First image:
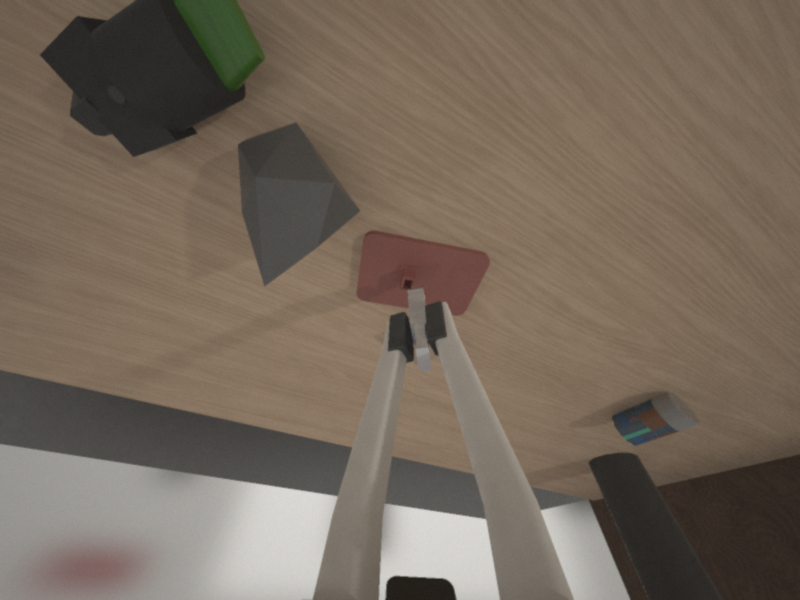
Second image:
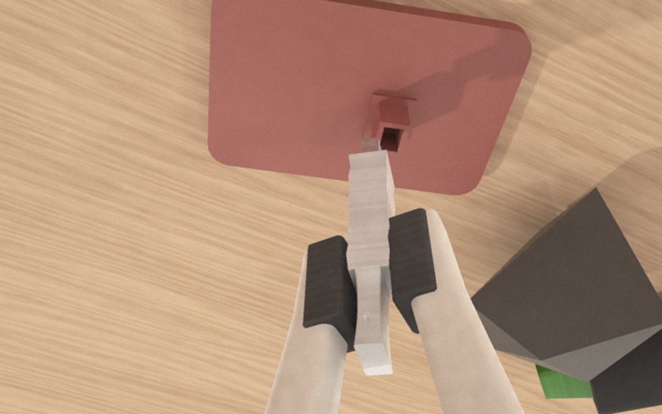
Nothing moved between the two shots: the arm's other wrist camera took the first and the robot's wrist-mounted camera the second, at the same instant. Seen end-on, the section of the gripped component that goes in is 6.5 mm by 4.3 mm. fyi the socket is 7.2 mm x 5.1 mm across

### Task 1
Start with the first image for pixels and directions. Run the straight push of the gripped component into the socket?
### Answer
No. Swing the gripped component's rear end 9° away from the camera, pivoting on its leading end. Twist it 21° clockwise, as seen from its rear end. Shift the gripped component 0.005 m left and 0.002 m towards the camera. Then slide it straight in.
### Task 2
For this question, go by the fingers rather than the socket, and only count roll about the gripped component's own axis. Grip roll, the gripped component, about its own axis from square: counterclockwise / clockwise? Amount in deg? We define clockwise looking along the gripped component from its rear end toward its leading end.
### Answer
13° clockwise
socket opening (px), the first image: (407, 284)
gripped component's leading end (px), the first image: (416, 291)
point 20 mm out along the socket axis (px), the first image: (407, 306)
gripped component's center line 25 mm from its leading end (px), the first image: (418, 315)
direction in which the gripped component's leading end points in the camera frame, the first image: [-0.01, -0.53, 0.85]
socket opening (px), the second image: (391, 139)
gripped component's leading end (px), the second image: (372, 146)
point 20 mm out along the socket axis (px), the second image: (395, 188)
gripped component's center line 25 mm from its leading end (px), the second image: (372, 224)
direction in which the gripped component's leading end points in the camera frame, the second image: [0.04, -0.77, 0.63]
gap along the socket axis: 0.005 m
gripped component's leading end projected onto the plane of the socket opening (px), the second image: (371, 135)
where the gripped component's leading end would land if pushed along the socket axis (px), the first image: (415, 286)
